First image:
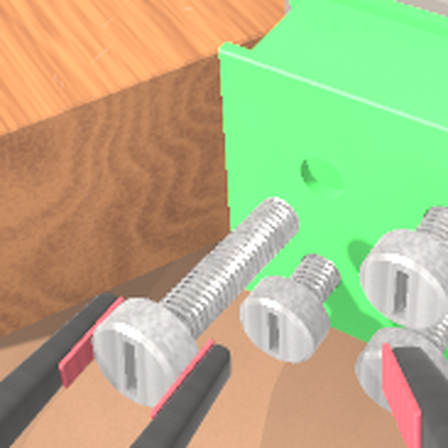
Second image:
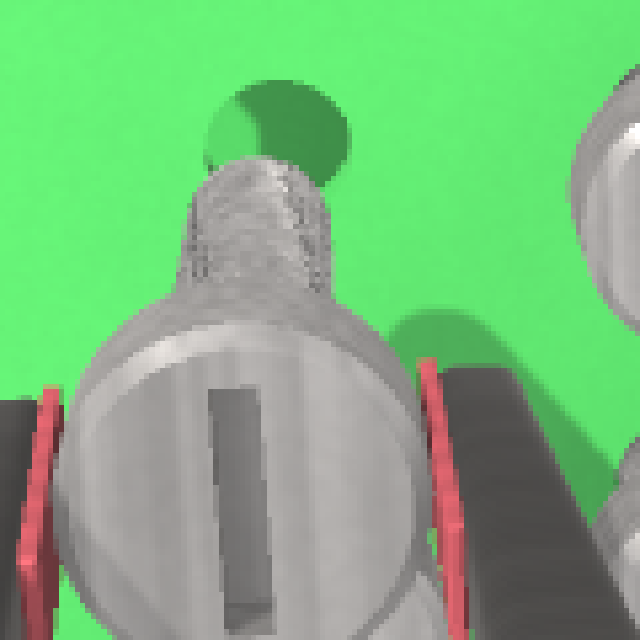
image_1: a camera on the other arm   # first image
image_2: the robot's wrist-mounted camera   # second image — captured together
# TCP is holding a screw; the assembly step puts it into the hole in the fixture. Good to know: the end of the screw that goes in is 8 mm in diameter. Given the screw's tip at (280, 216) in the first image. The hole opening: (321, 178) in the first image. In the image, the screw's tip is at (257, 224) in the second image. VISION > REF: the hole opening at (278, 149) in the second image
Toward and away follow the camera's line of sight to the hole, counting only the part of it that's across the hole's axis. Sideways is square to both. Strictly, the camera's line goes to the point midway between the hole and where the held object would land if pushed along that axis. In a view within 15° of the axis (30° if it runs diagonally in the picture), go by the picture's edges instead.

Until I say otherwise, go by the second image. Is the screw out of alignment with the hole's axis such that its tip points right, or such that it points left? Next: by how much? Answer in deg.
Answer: 1.3° right
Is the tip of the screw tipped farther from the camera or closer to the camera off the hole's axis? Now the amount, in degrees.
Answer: 5.7° farther
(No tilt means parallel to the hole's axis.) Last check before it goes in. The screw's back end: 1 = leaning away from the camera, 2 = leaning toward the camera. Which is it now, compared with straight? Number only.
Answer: 2
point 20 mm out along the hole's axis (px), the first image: (260, 252)
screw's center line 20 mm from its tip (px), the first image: (212, 286)
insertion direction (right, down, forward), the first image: [0.53, -0.60, 0.59]
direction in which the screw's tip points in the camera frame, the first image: [0.55, -0.52, 0.65]
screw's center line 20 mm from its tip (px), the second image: (251, 344)
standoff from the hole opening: 0.0114 m
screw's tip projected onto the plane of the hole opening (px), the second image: (255, 150)
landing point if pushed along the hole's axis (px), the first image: (315, 175)
